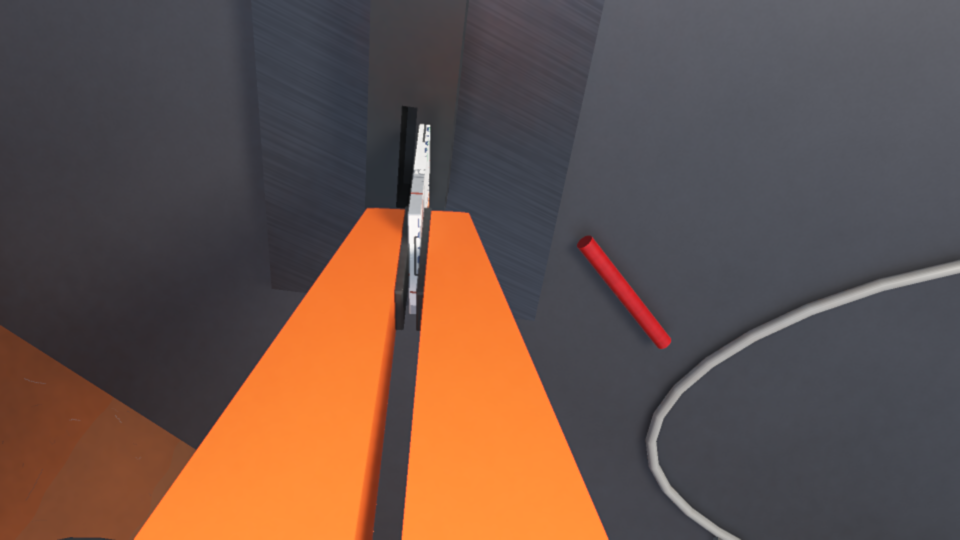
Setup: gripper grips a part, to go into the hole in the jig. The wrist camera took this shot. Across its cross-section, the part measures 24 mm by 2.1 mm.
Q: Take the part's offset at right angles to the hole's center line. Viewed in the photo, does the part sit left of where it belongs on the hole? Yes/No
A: No

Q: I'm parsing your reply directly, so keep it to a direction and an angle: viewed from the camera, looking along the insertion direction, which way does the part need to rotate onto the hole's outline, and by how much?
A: clockwise 3°

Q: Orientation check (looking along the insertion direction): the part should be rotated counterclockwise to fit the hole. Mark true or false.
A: False

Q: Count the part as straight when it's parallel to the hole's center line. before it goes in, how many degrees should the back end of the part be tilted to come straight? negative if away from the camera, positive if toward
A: +5°

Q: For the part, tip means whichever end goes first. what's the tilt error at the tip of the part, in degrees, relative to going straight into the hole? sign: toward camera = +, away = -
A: +5°

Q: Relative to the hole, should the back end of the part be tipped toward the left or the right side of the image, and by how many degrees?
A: Toward the left side, 4 degrees
